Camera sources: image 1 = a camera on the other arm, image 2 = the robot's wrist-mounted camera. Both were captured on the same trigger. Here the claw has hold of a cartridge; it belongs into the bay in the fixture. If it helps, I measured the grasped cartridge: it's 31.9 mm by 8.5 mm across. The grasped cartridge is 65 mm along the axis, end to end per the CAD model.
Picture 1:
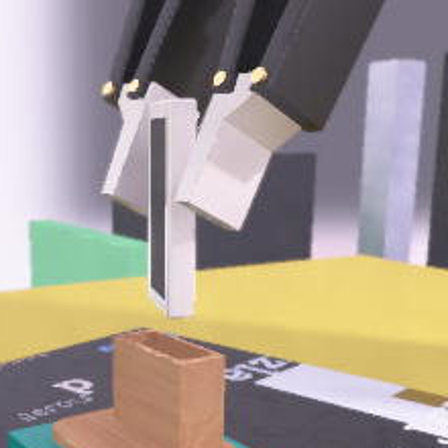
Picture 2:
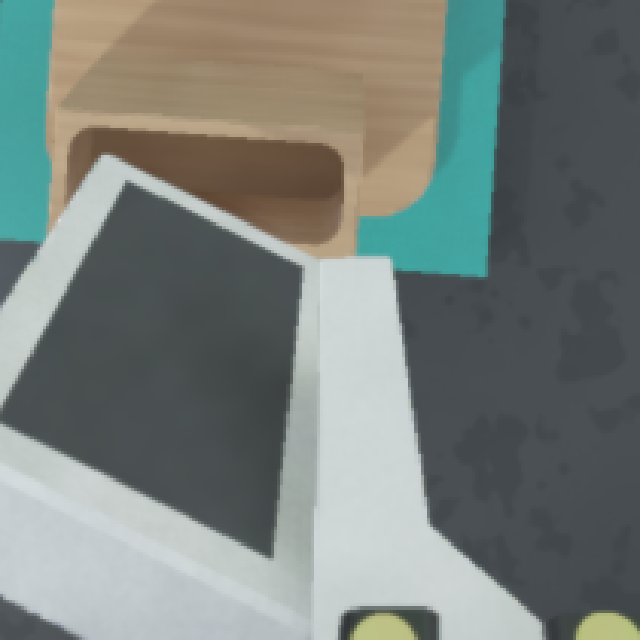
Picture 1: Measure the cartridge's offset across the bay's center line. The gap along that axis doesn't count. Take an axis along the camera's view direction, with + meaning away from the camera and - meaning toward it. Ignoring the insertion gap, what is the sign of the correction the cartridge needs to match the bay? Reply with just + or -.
-

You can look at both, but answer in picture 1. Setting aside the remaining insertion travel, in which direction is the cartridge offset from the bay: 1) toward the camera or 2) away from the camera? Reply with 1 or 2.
2

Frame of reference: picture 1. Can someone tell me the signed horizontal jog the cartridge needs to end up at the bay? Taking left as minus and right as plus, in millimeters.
-1.2 mm

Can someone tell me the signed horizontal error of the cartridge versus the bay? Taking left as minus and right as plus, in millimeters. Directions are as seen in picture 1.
+1.2 mm
